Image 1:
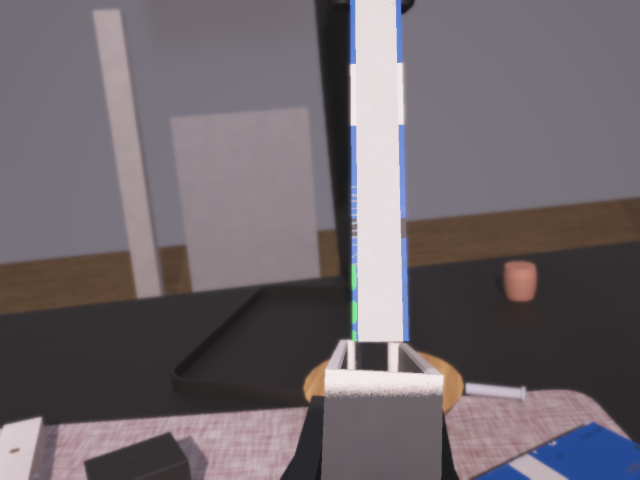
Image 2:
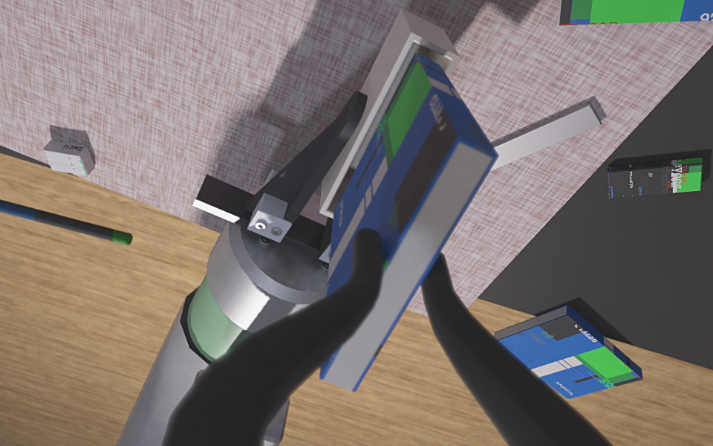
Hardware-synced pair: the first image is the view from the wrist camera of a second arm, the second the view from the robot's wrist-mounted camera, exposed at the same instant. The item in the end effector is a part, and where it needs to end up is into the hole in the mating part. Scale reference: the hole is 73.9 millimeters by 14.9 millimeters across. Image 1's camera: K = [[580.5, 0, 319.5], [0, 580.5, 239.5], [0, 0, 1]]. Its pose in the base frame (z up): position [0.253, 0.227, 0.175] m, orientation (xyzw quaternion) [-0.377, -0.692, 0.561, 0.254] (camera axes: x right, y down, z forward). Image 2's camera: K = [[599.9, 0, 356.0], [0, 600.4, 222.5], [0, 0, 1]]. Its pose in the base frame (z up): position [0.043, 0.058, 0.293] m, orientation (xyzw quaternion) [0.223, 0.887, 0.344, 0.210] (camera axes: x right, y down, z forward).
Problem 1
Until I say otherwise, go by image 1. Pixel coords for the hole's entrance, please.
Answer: (376, 352)
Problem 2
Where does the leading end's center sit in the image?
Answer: (375, 341)
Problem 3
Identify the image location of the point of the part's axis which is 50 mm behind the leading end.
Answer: (372, 137)
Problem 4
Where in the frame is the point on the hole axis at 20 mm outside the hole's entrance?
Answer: (379, 267)
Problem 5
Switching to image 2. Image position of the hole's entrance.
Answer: (385, 140)
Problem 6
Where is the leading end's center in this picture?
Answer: (383, 143)
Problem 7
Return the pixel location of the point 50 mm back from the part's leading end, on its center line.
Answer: (390, 194)
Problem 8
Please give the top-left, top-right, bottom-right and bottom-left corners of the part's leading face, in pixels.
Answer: (415, 52), (439, 64), (355, 223), (333, 213)
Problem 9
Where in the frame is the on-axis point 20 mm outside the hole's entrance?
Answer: (388, 161)
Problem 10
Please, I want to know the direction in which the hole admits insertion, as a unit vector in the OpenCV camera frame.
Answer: [-0.01, -0.50, 0.87]
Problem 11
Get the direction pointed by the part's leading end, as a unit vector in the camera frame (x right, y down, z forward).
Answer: [0.00, -0.43, 0.90]
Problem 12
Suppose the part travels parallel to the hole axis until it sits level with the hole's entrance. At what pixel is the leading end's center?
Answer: (383, 140)
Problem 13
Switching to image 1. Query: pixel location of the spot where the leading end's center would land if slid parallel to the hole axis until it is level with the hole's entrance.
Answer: (374, 352)
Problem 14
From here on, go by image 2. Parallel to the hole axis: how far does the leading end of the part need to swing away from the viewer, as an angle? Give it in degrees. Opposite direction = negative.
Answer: -5
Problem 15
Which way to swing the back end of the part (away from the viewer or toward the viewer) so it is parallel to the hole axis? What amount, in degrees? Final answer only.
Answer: away, 5°
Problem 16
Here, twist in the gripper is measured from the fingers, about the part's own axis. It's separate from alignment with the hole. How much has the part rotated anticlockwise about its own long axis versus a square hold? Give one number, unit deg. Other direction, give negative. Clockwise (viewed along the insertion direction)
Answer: -6
